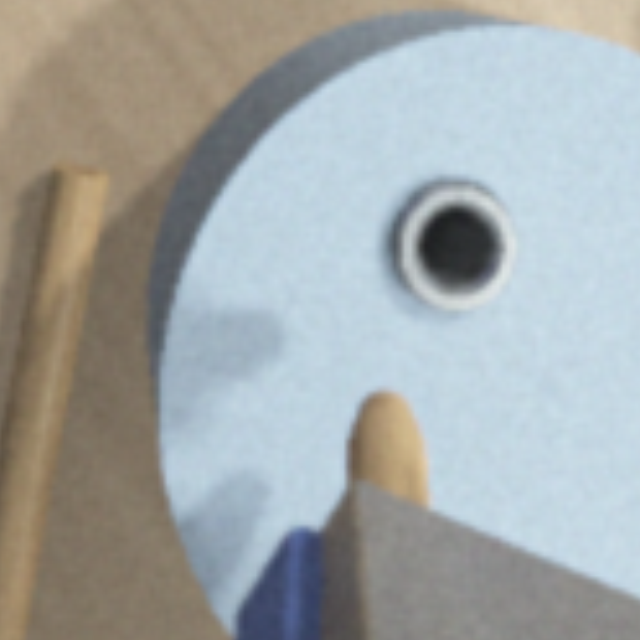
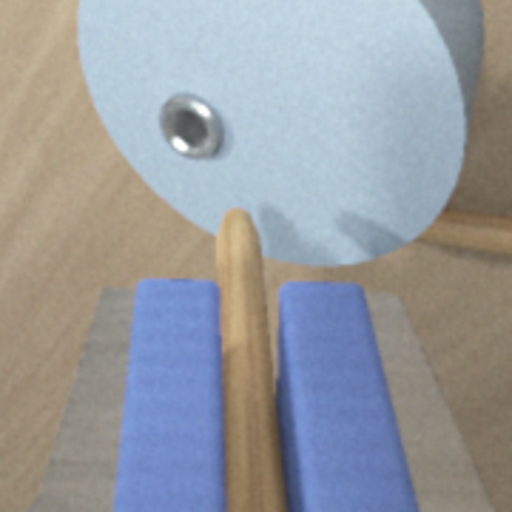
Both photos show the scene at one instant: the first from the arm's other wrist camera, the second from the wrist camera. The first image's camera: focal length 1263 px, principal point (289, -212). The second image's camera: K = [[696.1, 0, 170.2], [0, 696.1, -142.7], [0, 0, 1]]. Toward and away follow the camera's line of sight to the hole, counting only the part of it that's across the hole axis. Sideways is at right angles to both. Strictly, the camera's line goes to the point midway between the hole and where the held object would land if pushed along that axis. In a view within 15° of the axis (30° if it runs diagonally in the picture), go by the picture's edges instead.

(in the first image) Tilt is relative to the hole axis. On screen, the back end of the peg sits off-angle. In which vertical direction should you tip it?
Up
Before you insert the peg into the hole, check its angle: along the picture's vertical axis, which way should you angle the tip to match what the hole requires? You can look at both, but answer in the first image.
Down
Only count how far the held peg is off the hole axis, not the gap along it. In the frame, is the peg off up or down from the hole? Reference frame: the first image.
down
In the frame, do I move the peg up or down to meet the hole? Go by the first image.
up
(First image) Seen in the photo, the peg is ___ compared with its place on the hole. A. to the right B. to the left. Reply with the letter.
B
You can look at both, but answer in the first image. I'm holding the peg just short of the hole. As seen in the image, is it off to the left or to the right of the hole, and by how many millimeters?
To the left, 7 mm
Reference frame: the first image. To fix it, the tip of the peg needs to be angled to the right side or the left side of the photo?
It needs to be angled to the left side.
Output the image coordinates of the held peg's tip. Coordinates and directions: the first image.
(384, 411)
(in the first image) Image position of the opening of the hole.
(459, 248)
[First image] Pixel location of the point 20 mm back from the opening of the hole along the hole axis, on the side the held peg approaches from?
(563, 336)
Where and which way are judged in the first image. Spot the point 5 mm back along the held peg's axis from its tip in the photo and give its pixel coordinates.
(387, 475)
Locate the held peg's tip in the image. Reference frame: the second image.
(236, 219)
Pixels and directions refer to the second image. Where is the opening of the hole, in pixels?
(187, 131)
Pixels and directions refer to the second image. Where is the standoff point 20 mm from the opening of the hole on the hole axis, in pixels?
(101, 242)
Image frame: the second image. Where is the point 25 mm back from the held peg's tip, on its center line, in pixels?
(251, 460)
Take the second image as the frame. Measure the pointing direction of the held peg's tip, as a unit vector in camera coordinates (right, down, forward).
[0.04, -0.29, 0.96]
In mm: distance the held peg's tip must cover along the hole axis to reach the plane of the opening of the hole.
7 mm
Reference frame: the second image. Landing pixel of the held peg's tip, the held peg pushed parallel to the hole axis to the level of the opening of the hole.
(260, 178)
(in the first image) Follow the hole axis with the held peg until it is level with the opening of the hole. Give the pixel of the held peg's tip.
(360, 371)
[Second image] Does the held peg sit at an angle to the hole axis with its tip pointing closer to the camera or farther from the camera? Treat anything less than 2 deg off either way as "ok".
farther
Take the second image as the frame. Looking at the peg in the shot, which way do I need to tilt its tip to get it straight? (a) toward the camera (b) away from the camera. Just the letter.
a
